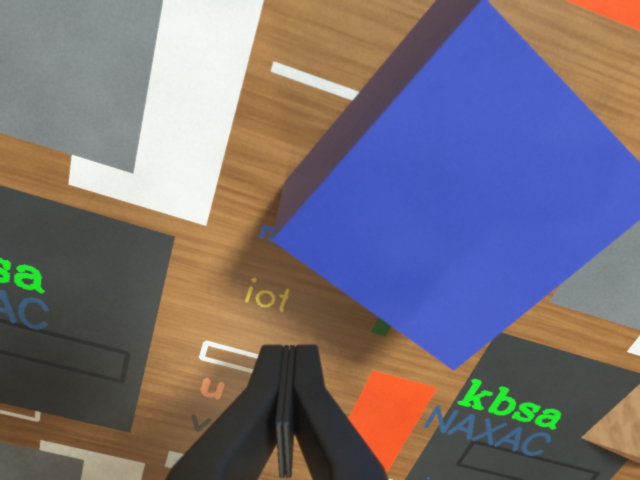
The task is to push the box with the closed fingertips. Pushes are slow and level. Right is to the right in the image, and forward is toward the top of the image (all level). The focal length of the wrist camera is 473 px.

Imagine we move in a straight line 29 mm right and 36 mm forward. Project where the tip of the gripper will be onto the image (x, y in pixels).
(398, 262)

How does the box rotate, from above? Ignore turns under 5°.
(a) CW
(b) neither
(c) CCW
b
